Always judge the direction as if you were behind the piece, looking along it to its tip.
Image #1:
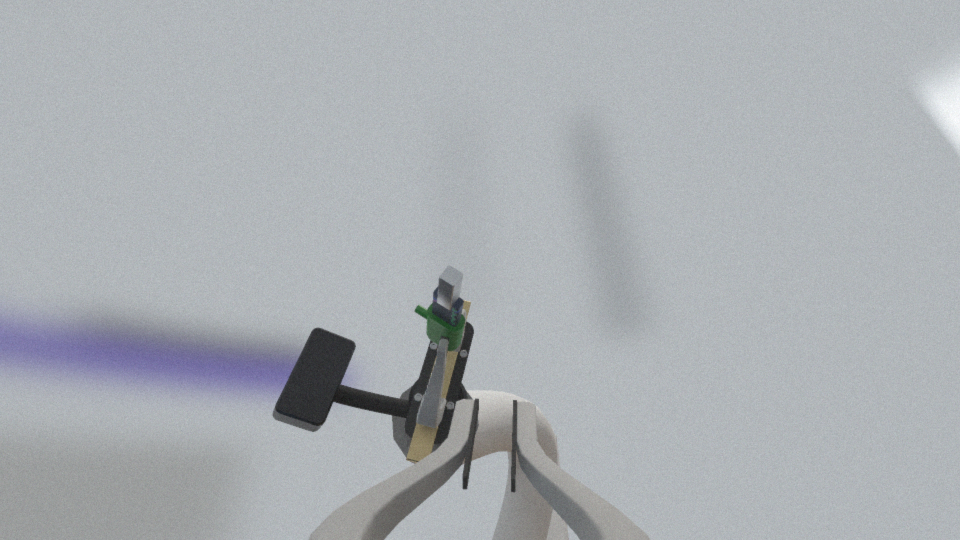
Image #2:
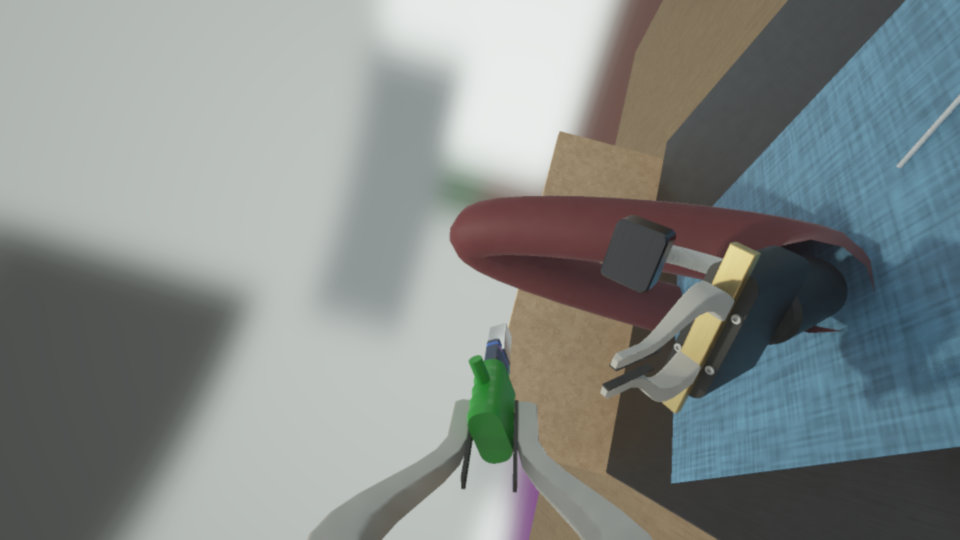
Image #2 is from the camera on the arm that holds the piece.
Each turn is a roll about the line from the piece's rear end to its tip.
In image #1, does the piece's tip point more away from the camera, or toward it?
toward
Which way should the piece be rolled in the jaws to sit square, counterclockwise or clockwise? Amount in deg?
19° clockwise
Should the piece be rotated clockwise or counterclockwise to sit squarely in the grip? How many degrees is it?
19° clockwise
